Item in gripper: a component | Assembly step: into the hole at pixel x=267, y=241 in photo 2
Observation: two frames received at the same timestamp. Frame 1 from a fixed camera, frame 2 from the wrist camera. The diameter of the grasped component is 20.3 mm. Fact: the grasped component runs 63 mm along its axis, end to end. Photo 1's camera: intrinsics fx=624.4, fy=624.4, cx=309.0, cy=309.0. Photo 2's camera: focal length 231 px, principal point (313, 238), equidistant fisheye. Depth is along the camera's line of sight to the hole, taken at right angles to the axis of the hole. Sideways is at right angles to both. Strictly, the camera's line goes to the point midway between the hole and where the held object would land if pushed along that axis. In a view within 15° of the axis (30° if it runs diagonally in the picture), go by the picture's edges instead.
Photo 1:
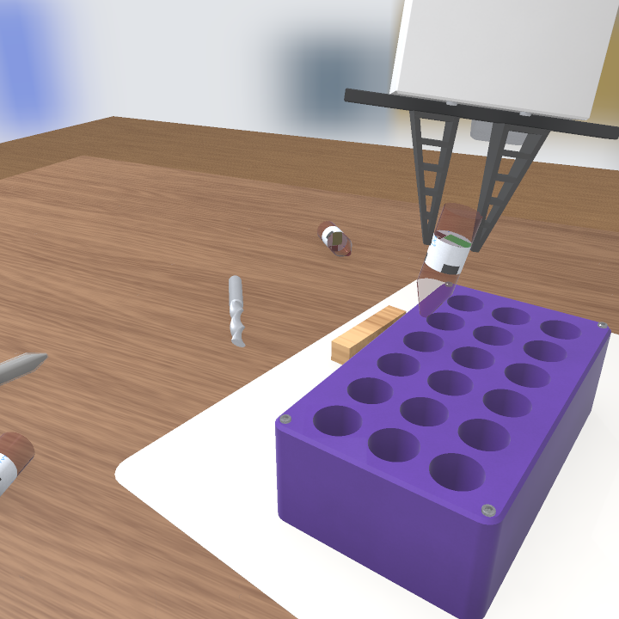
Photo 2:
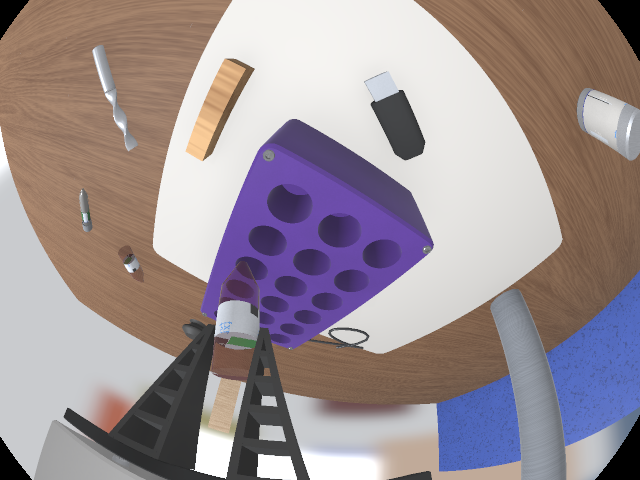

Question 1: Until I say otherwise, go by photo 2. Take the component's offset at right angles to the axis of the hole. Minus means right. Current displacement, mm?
8 mm

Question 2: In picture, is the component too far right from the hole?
No

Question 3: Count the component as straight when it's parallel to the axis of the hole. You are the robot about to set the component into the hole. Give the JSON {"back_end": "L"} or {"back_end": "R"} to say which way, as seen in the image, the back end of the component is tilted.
{"back_end": "R"}

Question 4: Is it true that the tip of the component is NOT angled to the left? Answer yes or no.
no

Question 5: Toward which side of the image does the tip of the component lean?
Left

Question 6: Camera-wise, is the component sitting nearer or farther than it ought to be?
farther

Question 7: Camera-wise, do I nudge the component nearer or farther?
nearer
